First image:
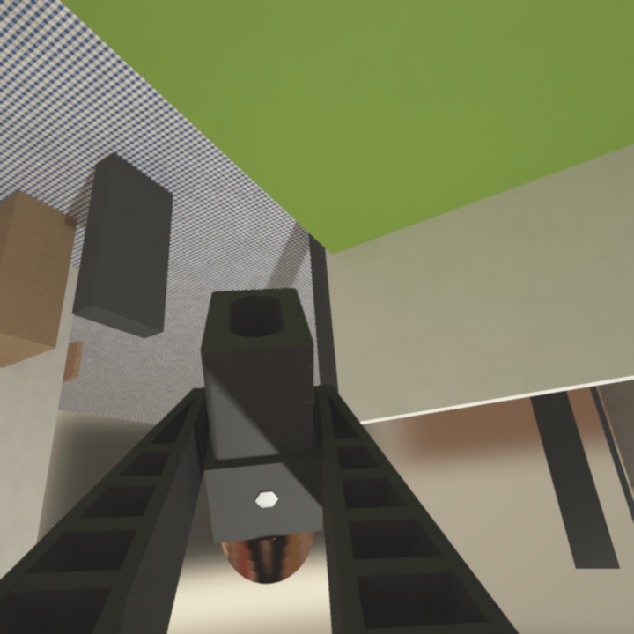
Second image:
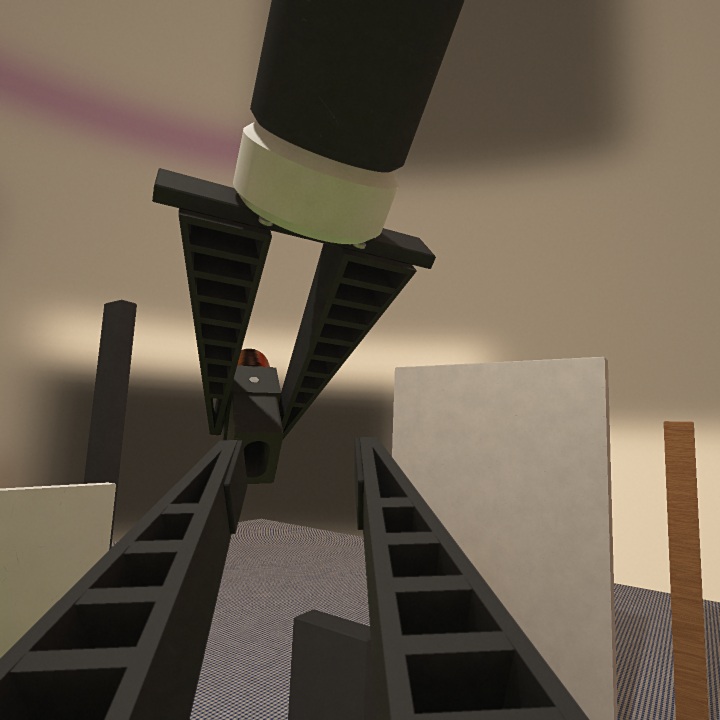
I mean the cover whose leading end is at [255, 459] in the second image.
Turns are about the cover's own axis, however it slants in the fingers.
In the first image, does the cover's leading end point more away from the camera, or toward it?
Toward

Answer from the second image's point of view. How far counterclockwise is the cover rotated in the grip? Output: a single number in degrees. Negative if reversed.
6
